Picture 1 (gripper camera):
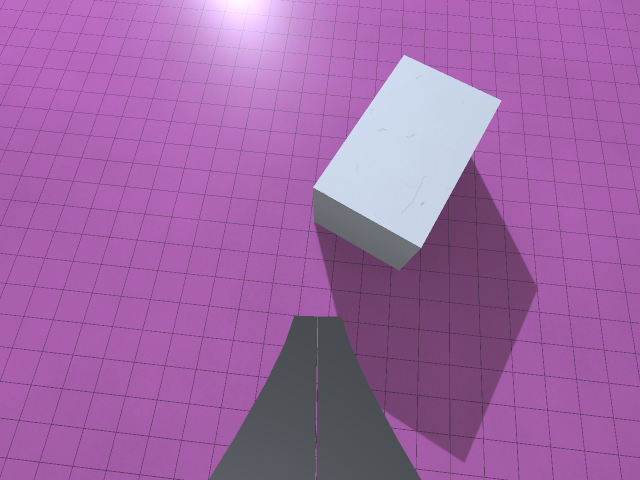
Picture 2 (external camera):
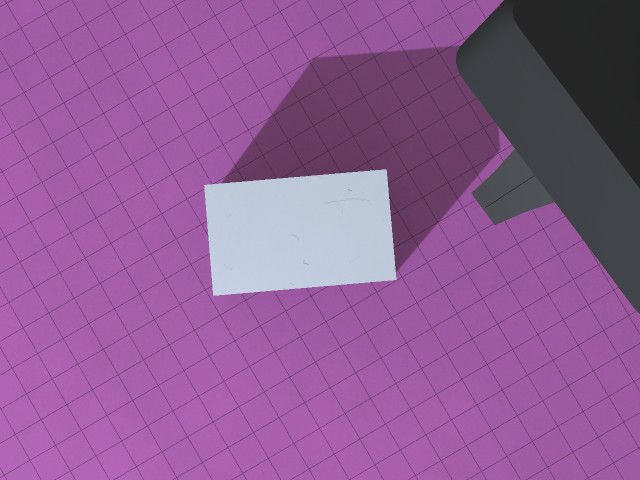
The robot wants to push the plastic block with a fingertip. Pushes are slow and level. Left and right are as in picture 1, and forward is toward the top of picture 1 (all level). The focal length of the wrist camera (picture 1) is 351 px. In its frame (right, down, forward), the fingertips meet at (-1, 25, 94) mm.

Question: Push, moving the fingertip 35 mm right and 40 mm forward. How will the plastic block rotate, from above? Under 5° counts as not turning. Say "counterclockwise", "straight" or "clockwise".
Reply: counterclockwise
